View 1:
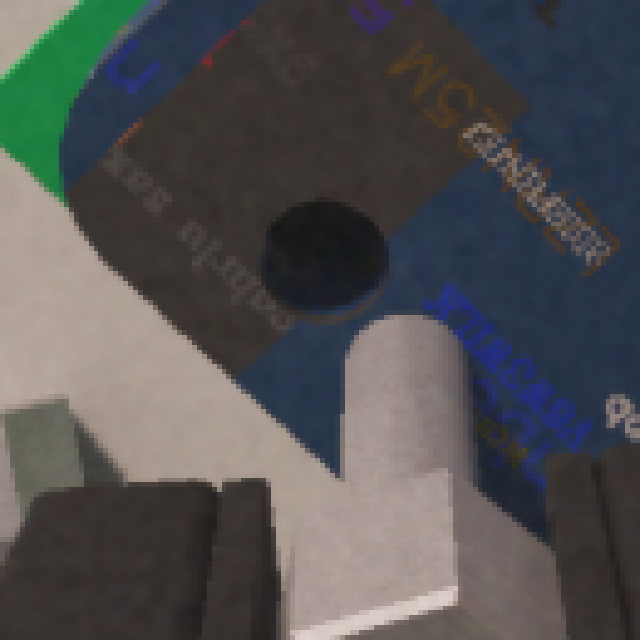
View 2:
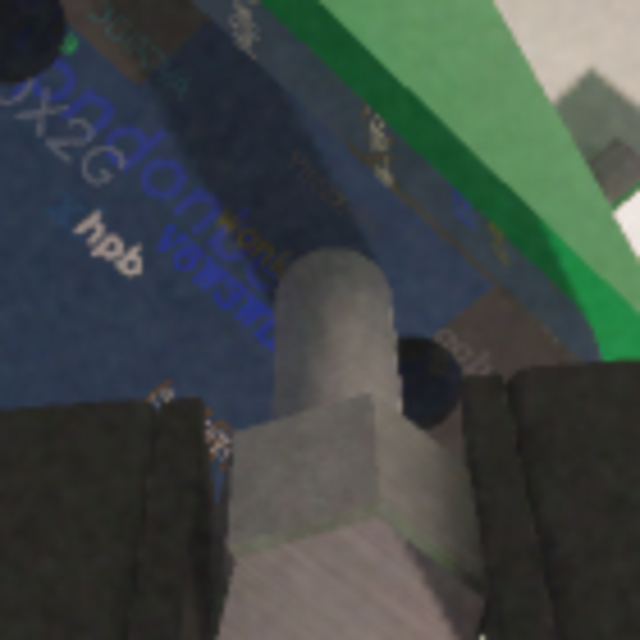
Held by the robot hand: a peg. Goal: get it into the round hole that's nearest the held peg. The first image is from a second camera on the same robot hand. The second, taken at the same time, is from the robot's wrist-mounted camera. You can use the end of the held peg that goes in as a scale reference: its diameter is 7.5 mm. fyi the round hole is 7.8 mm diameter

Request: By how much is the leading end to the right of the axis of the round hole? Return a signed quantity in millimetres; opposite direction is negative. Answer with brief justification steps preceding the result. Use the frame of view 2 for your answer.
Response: Leading end at (333, 300), round hole at (406, 385)
Gap along the axis ≈ 0.4 mm
Pushed straight in, it lands at (333, 298)
Its miss has a component of 65.3 px to the left
Scale that way ≈ 15.11 px/mm
Offset = 65.3 / 15.11 = 4.3 mm
Answer: -4.3

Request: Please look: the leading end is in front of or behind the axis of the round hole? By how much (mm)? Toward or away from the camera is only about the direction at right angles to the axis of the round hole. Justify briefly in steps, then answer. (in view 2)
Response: View 2: leading end at (333, 300), round hole at (406, 385)
View 1: leading end at (406, 370), round hole at (323, 262)
Let g be the gap along the axis, d the offset away from view 2's camera, and s the offset to the right in view 2
s ≈ -4.3 mm
In view 2 it looks -6.0 mm out along the axis: 0.52 g + 0.85 d + 0.03 s = -6.0
In view 1 it looks 6.0 mm out along the axis: 0.32 g - 0.93 d + 0.18 s = 6.0
Solving: g = 0.4 mm, d = -7.1 mm
Answer: In front, 7.1 mm

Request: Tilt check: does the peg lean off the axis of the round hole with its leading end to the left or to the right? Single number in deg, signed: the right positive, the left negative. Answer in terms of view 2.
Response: 0

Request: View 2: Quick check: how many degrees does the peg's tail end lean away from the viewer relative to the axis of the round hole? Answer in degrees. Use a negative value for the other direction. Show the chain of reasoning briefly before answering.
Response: If it were straight, the peg would be seen about 29° from end-on
It's seen about 25° from end-on
Its tail end leans 29 - 25 = 4° toward the viewer, so its leading end points away from the viewer
Answer: -4
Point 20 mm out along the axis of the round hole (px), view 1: (311, 388)
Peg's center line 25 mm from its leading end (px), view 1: (414, 584)
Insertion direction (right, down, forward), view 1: [-0.06, -0.33, 0.94]
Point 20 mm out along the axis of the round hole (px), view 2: (426, 564)
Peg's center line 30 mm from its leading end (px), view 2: (342, 550)
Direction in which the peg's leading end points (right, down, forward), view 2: [-0.07, -0.39, 0.92]
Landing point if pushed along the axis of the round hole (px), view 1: (406, 368)
